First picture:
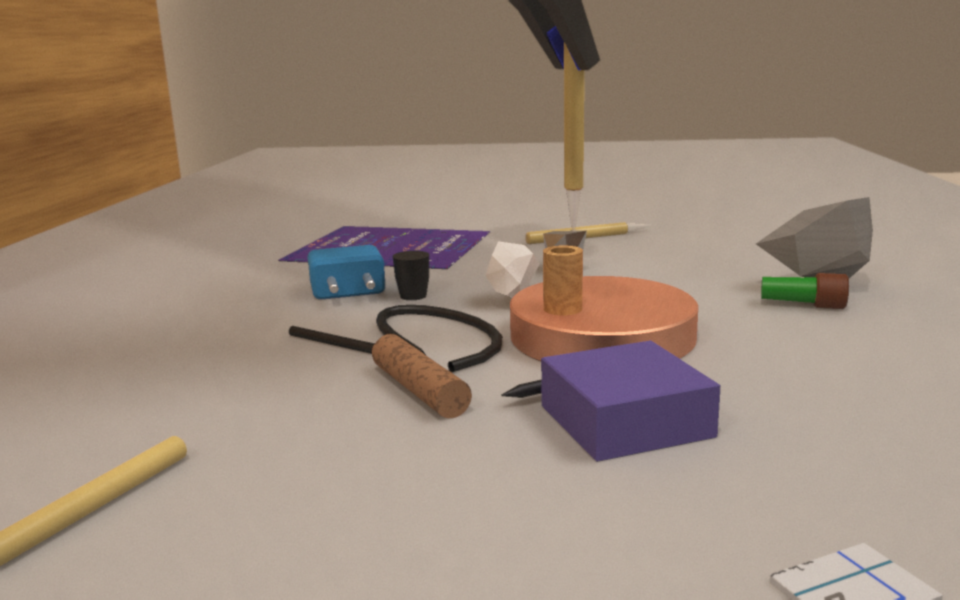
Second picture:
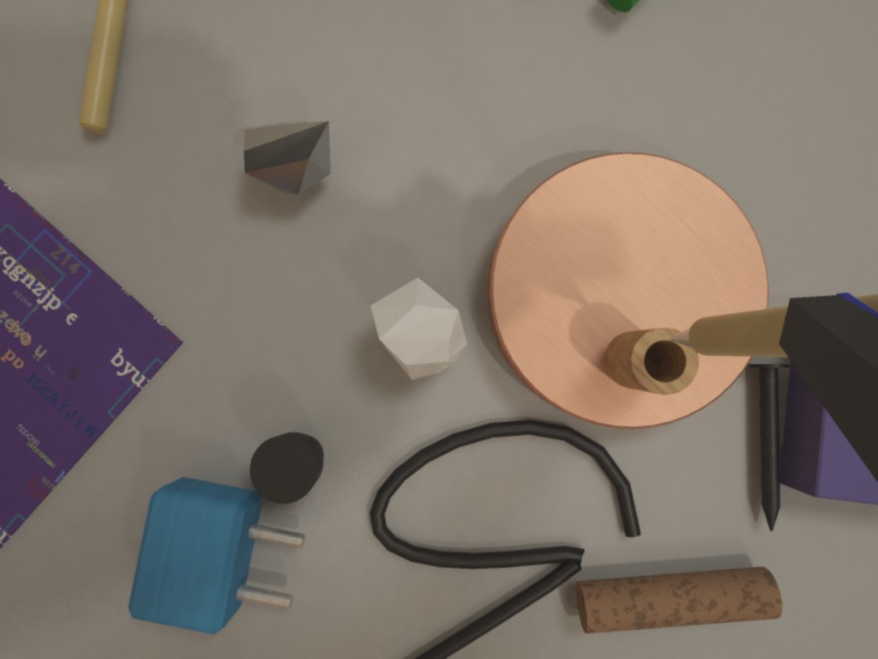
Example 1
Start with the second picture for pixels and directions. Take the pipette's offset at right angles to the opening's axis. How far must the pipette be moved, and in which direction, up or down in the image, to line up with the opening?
5.7 mm down
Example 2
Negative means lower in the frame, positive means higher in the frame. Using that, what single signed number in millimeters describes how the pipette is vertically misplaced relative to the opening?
+5.7 mm
